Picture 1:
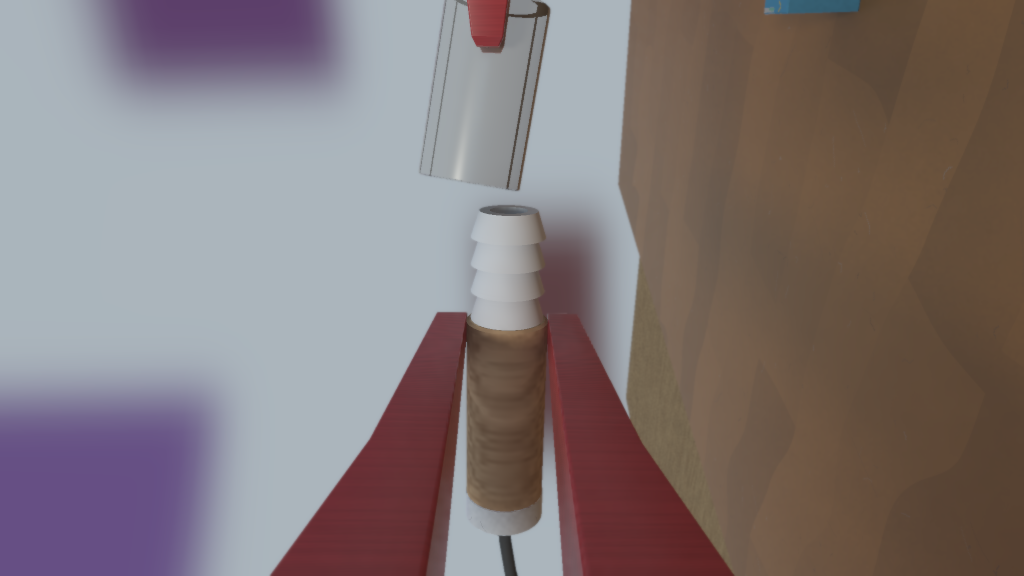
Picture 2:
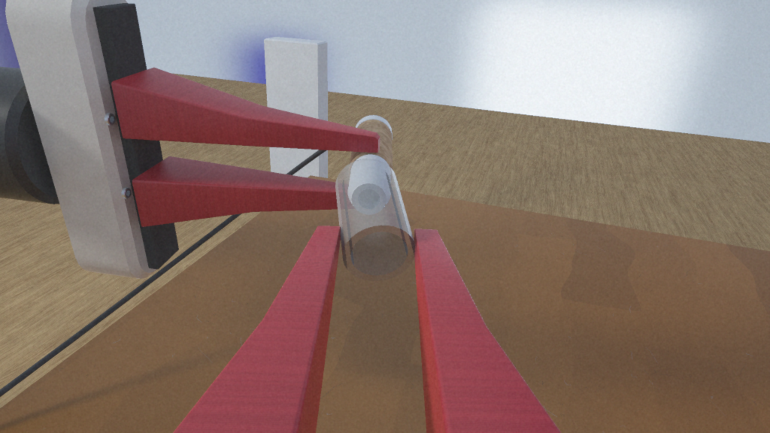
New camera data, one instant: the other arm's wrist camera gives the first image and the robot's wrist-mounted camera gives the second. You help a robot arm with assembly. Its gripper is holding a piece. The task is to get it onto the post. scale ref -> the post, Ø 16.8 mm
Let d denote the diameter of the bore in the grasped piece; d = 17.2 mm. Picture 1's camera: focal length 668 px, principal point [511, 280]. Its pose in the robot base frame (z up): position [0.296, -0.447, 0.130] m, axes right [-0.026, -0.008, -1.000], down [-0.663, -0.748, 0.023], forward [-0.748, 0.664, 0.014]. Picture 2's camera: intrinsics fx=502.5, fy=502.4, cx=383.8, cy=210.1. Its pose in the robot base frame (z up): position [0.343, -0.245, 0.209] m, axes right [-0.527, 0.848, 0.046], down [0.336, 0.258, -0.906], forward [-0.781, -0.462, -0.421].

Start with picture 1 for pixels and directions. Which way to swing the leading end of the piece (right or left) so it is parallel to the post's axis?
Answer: Right
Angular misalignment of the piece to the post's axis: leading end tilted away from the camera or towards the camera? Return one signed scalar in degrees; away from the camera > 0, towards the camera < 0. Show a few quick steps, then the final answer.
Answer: If it were straight, the piece would be seen about 82° from end-on
It's seen about 89° from end-on
Its tail end leans 89 - 82 = 7° away from the camera, so its leading end points towards the camera
Answer: -7
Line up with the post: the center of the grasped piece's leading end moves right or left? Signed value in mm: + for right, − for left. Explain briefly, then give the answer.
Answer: Leading end at [469, 182], post at [508, 210]
Gap along the axis ≈ 6.1 mm
Pushed straight on, it lands at [469, 210]
Its miss has a component of 39.9 px left
Scale that way ≈ 4.57 px/mm
Offset = 39.9 / 4.57 = 8.7 mm
Answer: +8.7
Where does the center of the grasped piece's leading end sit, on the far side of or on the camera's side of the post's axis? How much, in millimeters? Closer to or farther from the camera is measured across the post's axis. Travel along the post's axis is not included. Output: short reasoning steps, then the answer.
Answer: Picture 1: leading end at [469, 182], post at [508, 210]
Picture 2: leading end at [366, 184], post at [368, 199]
Let g be the gap along the axis, d the offset away from picture 1's camera, and s the offset to the right in picture 1
s ≈ -8.7 mm
In picture 1 it looks 5.8 mm out along the axis: 0.98 g + 0.18 d + 0.01 s = 5.8
In picture 2 it looks -1.3 mm across the axis (right is positive): 1.0 d + 0.06 s = -1.3
Solving: g = 6.2 mm, d = -0.8 mm
Answer: Camera's side, 0.8 mm
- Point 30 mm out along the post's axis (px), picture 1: [511, 67]
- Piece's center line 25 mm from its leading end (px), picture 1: [488, 64]
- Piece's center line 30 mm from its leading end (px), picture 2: [376, 238]
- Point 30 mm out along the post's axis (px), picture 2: [366, 240]
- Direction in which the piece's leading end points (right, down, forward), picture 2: [-0.13, -0.59, 0.80]
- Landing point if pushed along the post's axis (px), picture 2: [366, 178]
